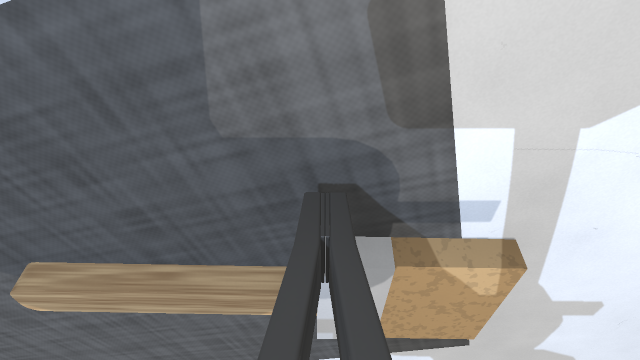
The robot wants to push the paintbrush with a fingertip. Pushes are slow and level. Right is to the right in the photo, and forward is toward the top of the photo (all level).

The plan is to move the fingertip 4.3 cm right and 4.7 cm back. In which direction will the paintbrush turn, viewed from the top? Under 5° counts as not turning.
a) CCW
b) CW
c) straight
b

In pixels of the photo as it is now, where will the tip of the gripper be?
(433, 293)
